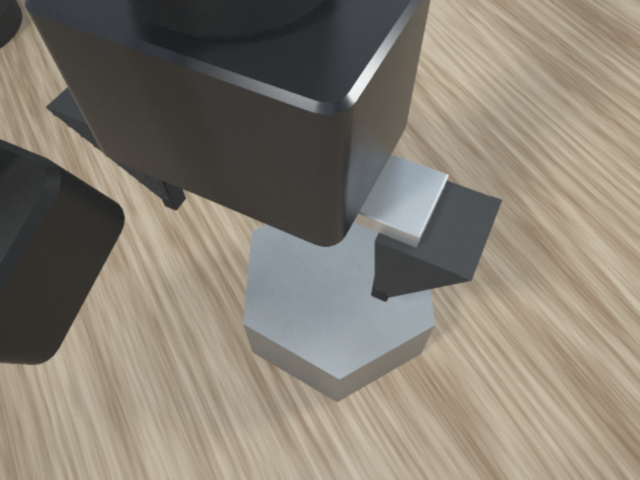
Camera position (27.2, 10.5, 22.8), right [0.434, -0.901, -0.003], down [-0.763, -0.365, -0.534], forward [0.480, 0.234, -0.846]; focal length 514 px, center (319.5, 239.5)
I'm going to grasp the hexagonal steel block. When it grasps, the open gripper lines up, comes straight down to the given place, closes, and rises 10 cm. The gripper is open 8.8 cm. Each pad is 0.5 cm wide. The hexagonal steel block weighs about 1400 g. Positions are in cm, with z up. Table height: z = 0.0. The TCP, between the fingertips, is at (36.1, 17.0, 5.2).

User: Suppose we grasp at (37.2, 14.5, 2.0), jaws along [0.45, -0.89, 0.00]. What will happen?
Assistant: It's held firmly, and lifts cleanly.
